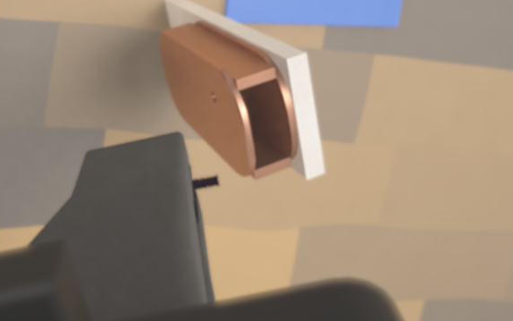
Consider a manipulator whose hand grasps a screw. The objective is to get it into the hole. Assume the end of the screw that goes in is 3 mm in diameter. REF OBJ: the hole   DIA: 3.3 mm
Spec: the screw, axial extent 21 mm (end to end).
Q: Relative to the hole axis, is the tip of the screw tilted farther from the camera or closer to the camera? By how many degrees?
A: Closer, 16 degrees
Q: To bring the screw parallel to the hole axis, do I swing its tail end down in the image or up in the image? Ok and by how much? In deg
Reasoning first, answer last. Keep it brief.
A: Tip at (218, 180)
10 mm back along its center line: (175, 188)
If it were straight, that would be at (177, 195)
The difference has a component of 7.1 px up in the image
At about 4.54 px/mm, that's 7.1 / 4.54 = 1.6 mm
Its tail end leans asin(1.6 / 10) = 9° that way, so its tip points down in the image
Answer: Down, 9 degrees
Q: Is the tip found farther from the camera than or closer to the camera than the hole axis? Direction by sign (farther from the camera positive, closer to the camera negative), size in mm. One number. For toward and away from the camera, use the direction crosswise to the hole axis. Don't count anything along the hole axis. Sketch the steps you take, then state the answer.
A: Tip at (218, 180), hole at (213, 97)
Gap along the axis ≈ 15.4 mm
Pushed straight in, it lands at (278, 157)
Its miss has a component of 39.9 px closer to the camera
Scale that way ≈ 1.19 px/mm
Offset = 39.9 / 1.19 = 33.5 mm
Answer: -33.5
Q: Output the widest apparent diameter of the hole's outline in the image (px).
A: 11 px
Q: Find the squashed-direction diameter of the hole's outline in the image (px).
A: 3 px
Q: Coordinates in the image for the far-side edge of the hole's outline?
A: (212, 98)
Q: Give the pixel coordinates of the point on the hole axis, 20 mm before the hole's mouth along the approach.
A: (149, 119)
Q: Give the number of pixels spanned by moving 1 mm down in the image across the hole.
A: 3.5
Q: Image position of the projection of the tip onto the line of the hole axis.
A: (164, 113)
